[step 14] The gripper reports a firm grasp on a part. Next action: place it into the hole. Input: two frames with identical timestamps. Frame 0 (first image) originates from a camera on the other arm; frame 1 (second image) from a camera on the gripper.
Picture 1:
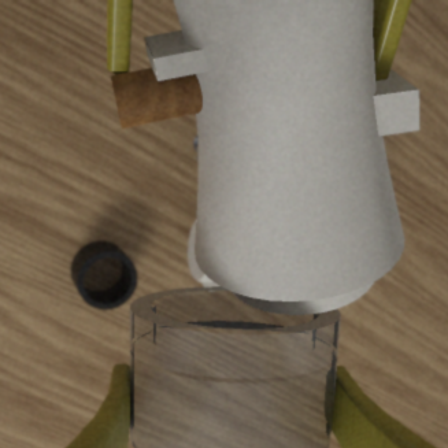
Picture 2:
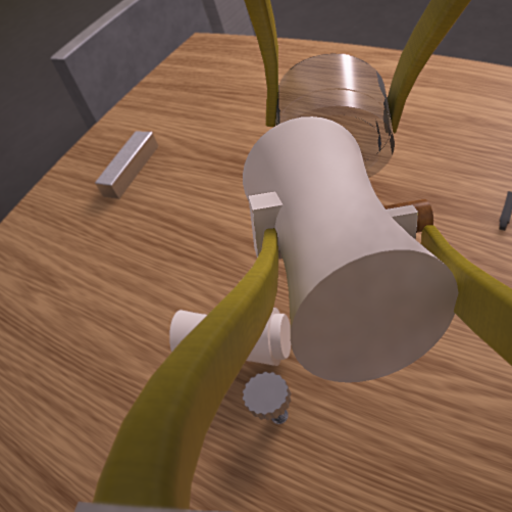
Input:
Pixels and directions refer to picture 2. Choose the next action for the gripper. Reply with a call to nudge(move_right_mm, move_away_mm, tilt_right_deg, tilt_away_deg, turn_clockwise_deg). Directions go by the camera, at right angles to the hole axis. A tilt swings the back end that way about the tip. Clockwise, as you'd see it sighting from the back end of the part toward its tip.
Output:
nudge(12.2, 1.9, -13, 21, 0)
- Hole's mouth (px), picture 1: [235, 307]
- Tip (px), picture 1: [301, 269]
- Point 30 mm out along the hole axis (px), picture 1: [240, 149]
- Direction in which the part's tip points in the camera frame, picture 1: [0.17, 0.75, 0.64]
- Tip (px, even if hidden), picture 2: [299, 164]
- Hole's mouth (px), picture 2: [335, 149]
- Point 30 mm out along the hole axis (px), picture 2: [340, 222]
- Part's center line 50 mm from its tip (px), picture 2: [343, 254]
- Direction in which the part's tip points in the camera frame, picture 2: [-0.24, -0.56, 0.79]
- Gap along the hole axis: 7.7 mm
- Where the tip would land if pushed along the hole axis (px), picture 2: [298, 147]
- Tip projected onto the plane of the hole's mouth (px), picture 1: [299, 308]
